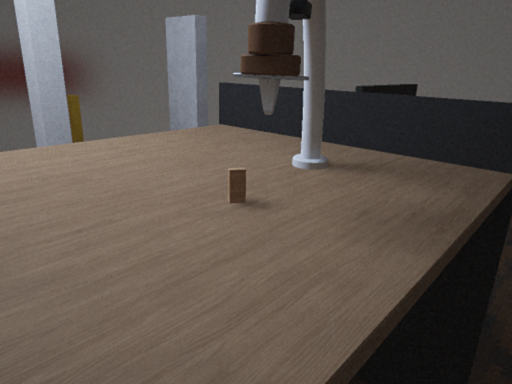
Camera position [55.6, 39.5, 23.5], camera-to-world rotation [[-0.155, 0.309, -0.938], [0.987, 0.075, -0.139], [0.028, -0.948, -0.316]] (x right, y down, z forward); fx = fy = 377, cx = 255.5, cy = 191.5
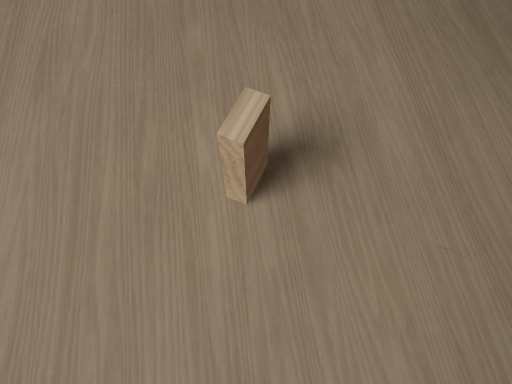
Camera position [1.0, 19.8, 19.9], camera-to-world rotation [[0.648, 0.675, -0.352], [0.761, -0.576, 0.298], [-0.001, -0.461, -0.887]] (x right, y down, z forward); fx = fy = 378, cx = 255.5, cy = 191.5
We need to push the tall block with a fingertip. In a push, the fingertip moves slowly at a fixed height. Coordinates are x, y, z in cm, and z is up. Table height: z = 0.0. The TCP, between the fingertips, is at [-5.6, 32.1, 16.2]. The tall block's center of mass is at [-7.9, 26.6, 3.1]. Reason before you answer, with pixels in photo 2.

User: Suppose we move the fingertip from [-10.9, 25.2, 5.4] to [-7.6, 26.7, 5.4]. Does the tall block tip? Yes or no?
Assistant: Center of mass: [246, 151]
Path: [183, 102] to [251, 127]
The push is 5.4 cm up, and the edge of the base is 0.7 cm past the center of mass.
Tipping takes table friction over about 0.1, and most tables have more.
Answer: Yes
